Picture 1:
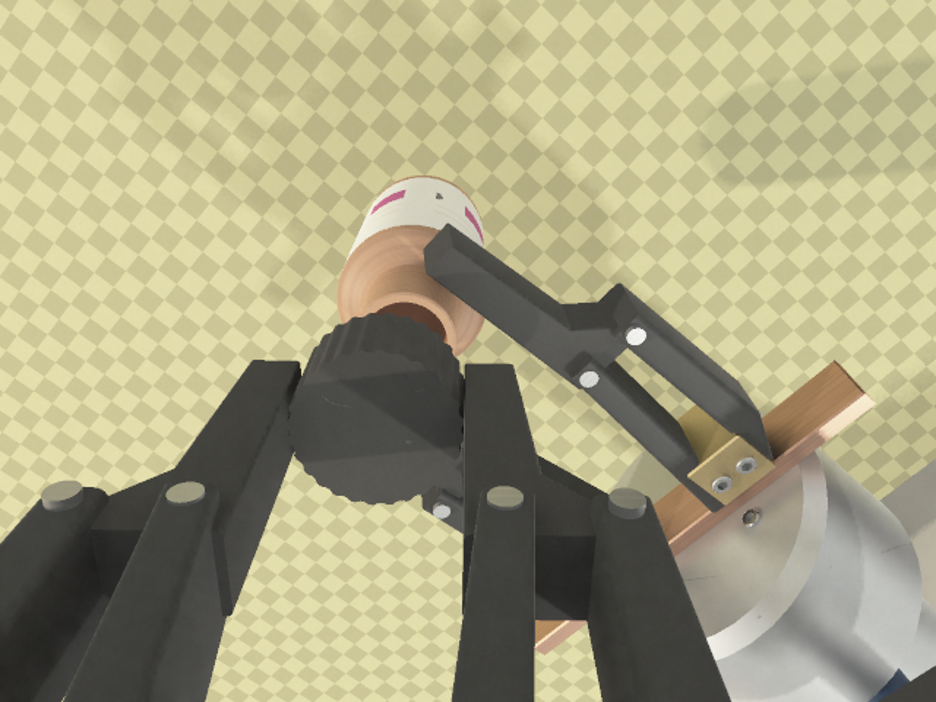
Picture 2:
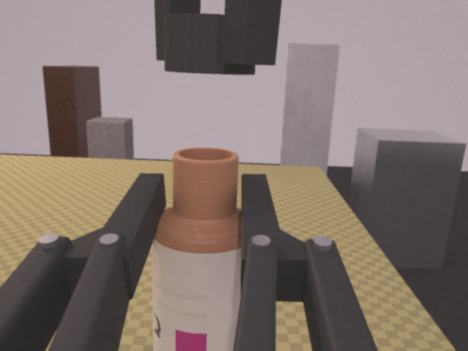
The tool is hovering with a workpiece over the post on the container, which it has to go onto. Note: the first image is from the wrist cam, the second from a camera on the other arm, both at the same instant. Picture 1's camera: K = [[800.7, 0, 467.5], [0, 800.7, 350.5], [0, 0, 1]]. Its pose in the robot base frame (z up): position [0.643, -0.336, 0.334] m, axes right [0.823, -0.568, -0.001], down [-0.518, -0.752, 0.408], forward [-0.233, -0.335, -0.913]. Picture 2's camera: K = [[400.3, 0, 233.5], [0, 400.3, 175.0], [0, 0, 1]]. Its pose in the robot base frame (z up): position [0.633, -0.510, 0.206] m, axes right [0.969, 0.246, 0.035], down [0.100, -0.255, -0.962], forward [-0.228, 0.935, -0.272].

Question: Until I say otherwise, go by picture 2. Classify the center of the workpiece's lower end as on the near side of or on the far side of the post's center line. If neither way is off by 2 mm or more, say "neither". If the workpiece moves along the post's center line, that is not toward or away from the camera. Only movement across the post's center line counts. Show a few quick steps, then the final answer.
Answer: Picture 2: leading end at x=210, y=72, post at x=206, y=154
Picture 1: leading end at x=384, y=386, post at x=405, y=341
Let g be the gap along the axis, d the offset away from picture 2's camera, and s the offset to the right in picture 2
s ≈ 0.7 mm
In picture 2 it looks 26.4 mm out along the axis: 0.97 g + 0.22 d = 26.4
In picture 1 it looks -2.2 mm across the axis (right is positive): -0.89 d + 0.45 s = -2.2
Solving: g = 26.6 mm, d = 2.8 mm
Answer: Far side
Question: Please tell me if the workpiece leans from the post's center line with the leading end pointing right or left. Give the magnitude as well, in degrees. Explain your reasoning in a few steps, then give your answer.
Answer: Leading end at x=210, y=72
10 mm back along its center line: x=210, y=40
If it were straight, that would be at x=210, y=40
The difference has a component of 0.0 px left
At about 3.15 px/mm, that's 0.0 / 3.15 = 0.0 mm
Its rear end leans asin(0.0 / 10) = 0° that way
Answer: 0°
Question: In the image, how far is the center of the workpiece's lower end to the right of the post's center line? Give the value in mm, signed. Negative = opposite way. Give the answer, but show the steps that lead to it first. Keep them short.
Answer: Leading end at x=210, y=72, post at x=206, y=154
Gap along the axis ≈ 26.4 mm
Pushed straight on, it lands at x=208, y=152
Its miss has a component of 2.1 px right
Scale that way ≈ 2.95 px/mm
Offset = 2.1 / 2.95 = 0.7 mm
Answer: +0.7
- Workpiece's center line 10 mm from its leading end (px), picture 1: x=379, y=412
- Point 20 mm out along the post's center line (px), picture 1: x=398, y=382
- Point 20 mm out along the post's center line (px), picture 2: x=207, y=93
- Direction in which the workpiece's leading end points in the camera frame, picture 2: [-0.04, 0.96, 0.27]
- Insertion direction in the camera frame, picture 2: [-0.04, 0.96, 0.27]
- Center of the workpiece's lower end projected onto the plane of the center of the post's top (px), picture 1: x=396, y=331
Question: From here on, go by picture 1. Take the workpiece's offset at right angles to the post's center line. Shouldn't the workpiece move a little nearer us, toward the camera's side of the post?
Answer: No
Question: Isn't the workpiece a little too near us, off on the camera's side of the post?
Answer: Yes
